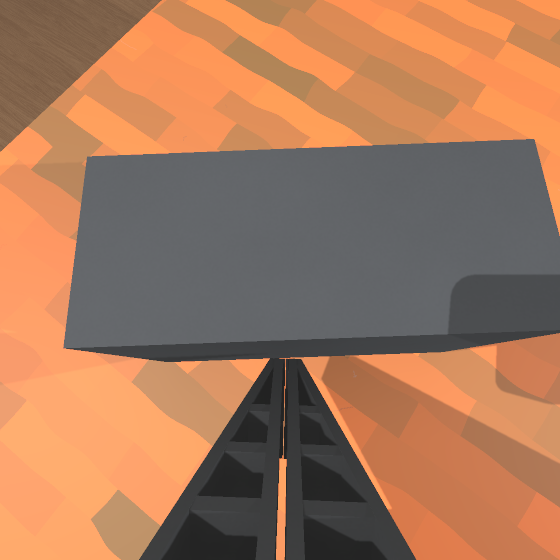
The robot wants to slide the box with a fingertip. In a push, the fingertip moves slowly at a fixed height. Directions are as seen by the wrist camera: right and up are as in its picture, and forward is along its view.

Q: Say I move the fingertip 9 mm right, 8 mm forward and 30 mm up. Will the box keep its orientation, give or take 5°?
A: Yes

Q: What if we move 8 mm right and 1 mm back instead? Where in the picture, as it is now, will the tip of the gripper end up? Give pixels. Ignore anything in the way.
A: (307, 373)

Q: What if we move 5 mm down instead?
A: (285, 387)

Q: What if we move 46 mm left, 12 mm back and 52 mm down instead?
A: (142, 544)

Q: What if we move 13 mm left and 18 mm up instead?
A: (248, 322)

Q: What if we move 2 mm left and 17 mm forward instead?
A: (279, 361)

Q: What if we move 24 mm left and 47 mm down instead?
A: (217, 507)

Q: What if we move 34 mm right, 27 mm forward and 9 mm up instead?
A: (364, 336)
